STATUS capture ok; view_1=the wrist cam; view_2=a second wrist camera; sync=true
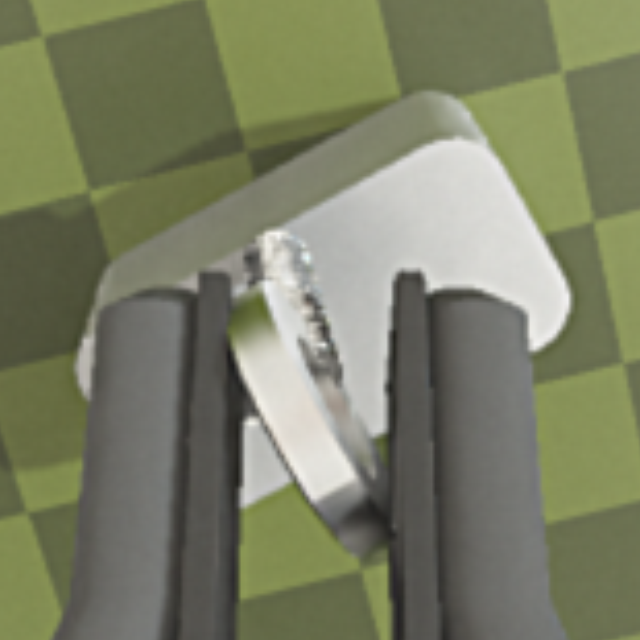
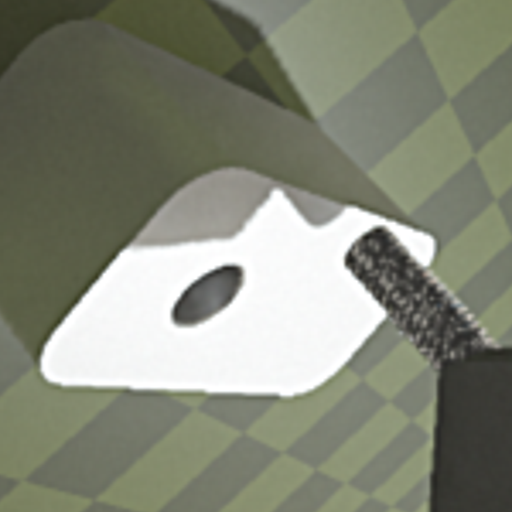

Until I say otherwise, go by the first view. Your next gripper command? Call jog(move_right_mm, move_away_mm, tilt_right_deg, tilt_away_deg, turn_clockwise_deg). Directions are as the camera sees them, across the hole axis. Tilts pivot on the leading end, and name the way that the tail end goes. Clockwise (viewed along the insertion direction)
jog(-2.4, 11.8, -4, -1, 0)
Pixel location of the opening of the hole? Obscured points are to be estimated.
(246, 387)
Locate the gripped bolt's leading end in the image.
(275, 260)
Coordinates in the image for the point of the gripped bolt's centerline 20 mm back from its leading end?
(303, 372)
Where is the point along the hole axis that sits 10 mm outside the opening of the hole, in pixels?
(245, 446)
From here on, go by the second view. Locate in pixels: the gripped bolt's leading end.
(364, 244)
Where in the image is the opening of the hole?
(209, 296)
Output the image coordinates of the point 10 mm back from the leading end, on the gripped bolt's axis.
(447, 336)
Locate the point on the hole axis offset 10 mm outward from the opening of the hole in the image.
(292, 390)
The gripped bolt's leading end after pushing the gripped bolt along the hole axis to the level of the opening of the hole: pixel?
(342, 221)
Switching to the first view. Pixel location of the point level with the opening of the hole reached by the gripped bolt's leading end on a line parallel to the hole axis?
(275, 247)
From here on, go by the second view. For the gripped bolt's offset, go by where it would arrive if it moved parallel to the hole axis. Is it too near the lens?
No
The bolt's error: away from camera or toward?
Away from the camera.
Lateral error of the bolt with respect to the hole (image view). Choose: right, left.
Right
